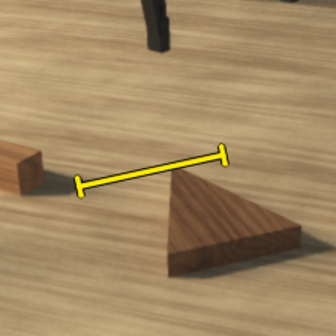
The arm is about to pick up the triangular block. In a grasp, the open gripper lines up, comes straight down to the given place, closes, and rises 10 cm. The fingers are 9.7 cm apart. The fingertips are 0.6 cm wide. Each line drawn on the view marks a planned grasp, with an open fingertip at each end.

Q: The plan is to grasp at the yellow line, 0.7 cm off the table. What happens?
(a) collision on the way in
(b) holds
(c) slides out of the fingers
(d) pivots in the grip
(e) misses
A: e
